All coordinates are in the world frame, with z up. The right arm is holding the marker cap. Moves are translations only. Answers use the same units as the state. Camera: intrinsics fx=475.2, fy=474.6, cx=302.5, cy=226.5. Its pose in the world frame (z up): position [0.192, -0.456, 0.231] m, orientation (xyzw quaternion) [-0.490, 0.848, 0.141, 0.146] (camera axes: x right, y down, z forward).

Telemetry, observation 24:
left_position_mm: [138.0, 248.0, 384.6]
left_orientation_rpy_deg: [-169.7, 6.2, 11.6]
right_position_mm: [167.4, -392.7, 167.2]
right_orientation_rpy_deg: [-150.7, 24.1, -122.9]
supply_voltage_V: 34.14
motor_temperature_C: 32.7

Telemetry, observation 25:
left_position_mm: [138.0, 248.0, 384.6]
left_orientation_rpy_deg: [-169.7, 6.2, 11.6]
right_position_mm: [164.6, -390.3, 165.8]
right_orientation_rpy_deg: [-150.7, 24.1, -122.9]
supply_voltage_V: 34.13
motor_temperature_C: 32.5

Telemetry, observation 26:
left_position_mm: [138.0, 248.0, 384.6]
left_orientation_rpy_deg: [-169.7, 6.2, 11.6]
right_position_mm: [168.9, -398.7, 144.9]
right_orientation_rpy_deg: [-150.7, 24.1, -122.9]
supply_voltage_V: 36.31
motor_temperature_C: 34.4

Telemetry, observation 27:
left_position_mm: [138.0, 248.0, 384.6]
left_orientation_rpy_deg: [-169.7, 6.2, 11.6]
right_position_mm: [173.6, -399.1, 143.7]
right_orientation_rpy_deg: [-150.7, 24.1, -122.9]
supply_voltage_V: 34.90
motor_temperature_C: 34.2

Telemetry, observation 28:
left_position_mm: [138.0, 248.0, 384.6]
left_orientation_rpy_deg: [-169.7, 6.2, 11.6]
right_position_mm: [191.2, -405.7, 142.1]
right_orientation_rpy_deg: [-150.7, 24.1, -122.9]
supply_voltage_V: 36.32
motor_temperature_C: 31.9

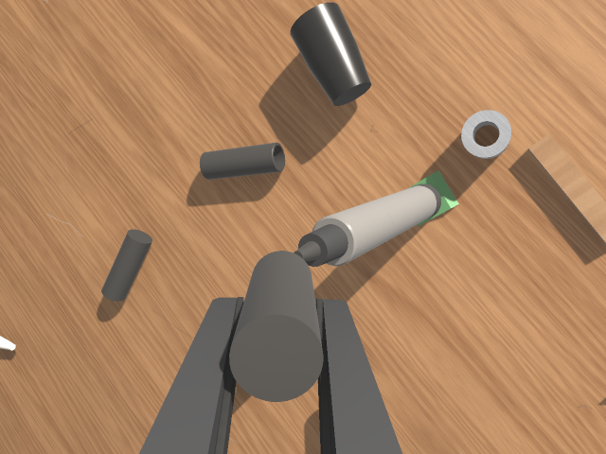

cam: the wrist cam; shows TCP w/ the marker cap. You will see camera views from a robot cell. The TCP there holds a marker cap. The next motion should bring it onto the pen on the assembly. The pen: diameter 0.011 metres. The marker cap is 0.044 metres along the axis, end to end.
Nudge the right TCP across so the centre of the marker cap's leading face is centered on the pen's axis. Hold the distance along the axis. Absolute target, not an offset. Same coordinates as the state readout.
[195.0, -404.7, 141.9]

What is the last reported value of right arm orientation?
[-150.7, 24.1, -122.9]
